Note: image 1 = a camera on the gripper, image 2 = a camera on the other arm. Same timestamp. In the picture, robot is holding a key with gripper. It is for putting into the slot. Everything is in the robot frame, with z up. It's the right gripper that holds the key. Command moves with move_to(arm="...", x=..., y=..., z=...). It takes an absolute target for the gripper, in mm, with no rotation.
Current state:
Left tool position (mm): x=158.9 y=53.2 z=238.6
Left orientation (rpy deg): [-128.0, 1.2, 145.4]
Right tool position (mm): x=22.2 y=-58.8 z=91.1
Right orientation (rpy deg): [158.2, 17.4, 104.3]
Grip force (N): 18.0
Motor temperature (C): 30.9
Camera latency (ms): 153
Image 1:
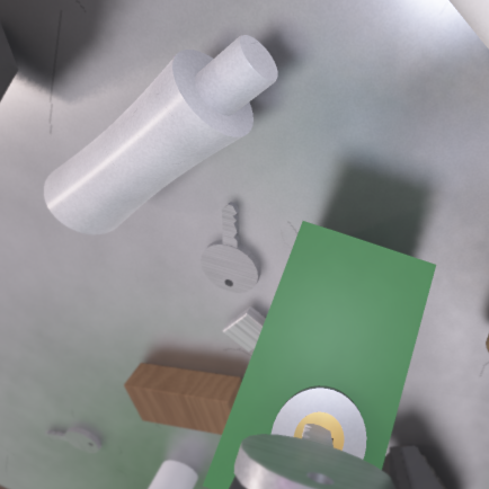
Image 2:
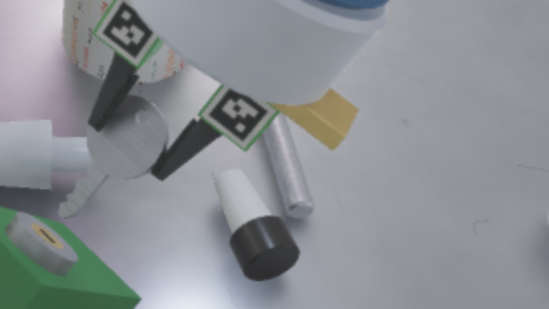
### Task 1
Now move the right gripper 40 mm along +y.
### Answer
move_to(arm="right", x=22.2, y=-18.8, z=91.1)
